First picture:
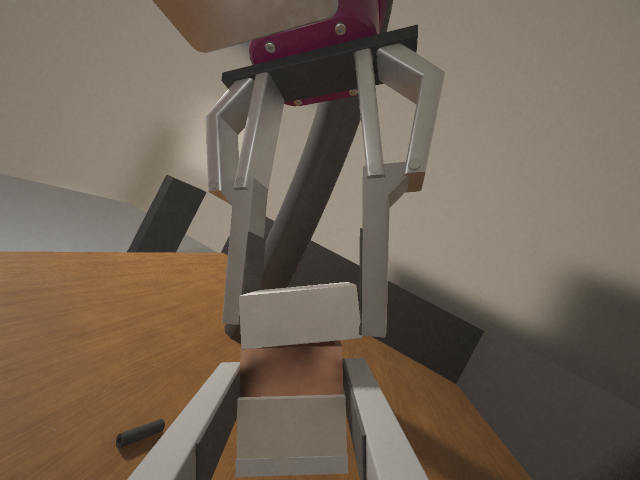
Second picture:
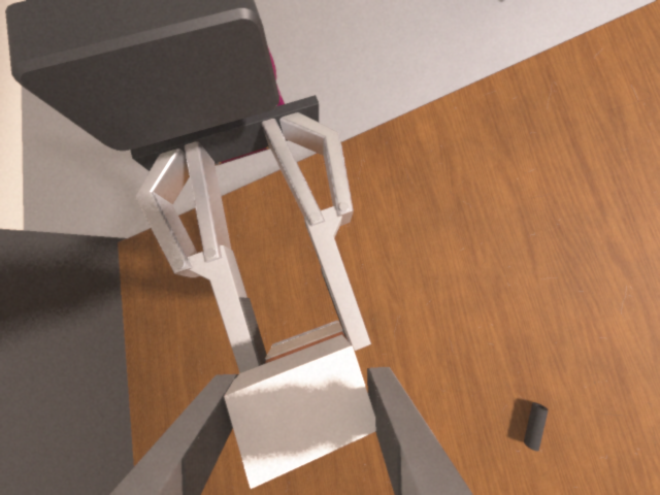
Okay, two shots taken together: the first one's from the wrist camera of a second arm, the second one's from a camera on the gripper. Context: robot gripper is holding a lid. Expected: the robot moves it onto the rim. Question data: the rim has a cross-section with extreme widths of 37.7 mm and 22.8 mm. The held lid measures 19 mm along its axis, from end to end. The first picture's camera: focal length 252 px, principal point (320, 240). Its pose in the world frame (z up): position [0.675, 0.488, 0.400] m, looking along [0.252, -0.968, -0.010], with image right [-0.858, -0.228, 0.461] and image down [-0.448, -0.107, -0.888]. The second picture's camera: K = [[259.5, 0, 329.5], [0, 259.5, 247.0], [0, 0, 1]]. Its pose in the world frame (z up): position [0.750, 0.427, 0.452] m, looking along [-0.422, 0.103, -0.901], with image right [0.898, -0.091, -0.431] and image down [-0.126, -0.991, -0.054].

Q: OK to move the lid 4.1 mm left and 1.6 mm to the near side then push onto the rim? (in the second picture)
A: Not yet. That move goes the wrong way. Swing the lid's rear end 4° left, pivoting on its leading end. Shift the lid 4.1 mm right and 1.6 mm to the near side. Then slide it straight on.
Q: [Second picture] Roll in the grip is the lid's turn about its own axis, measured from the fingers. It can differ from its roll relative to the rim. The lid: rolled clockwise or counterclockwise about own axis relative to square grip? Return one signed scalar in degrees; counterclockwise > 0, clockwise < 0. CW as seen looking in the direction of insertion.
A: 17
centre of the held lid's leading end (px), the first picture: (304, 334)
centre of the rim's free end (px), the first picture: (294, 339)
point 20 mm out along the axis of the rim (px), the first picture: (293, 290)
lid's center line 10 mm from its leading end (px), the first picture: (302, 309)
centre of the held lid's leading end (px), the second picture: (302, 389)
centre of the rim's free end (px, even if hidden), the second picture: (312, 383)
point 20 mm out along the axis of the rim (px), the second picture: (312, 407)
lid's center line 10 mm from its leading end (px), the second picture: (303, 400)
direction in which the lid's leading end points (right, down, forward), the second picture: [-0.14, 0.12, 0.98]
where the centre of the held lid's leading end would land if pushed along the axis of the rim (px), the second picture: (302, 387)
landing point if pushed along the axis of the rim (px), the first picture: (304, 338)
